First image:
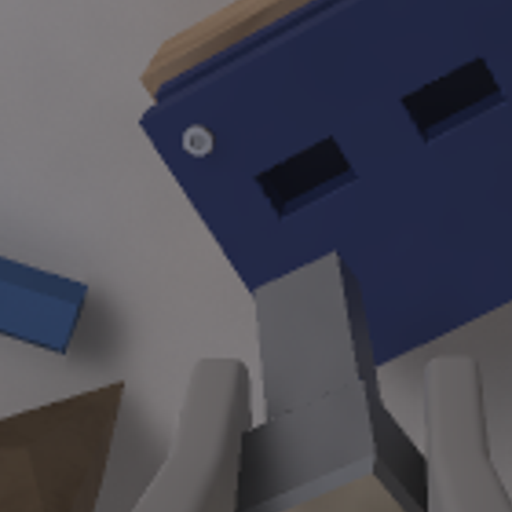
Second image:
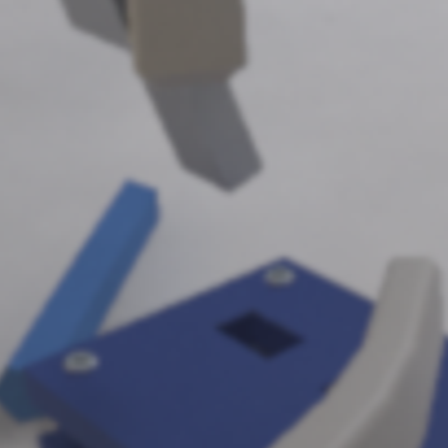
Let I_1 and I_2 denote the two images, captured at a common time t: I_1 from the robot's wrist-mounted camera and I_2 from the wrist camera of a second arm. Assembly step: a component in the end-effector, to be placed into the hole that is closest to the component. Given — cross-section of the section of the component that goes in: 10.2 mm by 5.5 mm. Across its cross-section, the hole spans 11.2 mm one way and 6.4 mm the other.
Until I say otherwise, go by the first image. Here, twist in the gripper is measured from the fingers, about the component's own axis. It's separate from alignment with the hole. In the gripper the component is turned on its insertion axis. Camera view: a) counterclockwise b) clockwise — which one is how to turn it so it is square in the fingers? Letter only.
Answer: b
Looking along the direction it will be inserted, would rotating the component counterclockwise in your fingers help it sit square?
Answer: No
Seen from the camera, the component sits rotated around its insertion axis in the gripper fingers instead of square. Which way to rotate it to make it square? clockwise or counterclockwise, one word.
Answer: clockwise
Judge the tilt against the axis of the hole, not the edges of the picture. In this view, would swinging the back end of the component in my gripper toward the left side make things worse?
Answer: No
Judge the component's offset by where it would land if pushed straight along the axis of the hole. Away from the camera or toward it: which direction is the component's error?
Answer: Away from the camera.
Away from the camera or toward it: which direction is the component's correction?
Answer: Toward the camera.
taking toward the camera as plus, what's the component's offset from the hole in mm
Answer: -2.7 mm
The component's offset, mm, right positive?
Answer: 2.1 mm
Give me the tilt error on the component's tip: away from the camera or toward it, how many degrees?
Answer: Toward the camera, 16°
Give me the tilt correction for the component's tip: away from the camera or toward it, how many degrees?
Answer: Away from the camera, 16°
